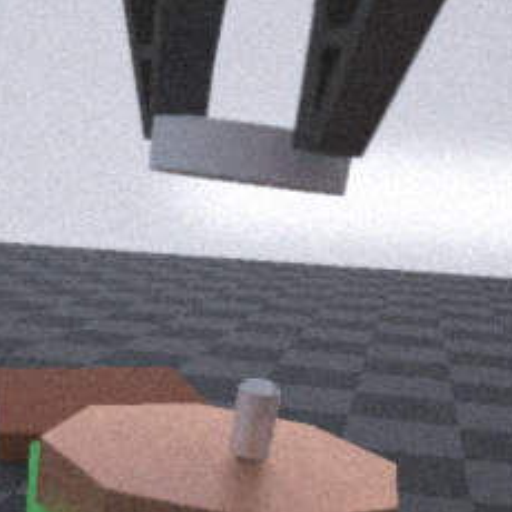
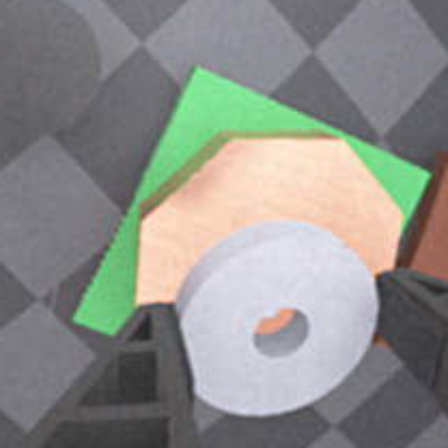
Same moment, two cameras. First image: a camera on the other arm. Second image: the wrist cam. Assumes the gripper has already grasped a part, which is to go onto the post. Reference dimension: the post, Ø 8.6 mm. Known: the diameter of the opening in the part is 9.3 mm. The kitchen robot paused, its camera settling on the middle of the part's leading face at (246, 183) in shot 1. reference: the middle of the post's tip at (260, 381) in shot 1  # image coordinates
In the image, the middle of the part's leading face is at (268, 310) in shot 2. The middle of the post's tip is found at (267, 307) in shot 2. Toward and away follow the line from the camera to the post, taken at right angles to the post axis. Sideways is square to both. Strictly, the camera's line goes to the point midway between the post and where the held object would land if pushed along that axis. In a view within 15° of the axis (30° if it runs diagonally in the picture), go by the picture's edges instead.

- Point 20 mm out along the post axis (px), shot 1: (276, 282)
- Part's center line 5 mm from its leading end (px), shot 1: (251, 151)
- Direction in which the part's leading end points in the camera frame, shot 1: [-0.13, 0.95, 0.27]
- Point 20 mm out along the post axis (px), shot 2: (291, 350)
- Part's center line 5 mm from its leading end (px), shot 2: (276, 324)
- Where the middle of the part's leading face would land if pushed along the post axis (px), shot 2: (225, 233)
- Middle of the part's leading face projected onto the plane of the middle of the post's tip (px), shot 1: (214, 399)
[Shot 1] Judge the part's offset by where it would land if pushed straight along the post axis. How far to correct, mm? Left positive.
-8 mm
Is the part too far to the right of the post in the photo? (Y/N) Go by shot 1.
N
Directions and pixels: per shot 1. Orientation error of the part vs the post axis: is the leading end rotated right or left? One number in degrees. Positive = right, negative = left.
0
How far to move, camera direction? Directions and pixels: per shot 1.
22 mm away from the camera.
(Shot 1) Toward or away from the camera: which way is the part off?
Toward the camera
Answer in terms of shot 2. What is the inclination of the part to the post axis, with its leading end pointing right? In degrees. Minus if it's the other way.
0
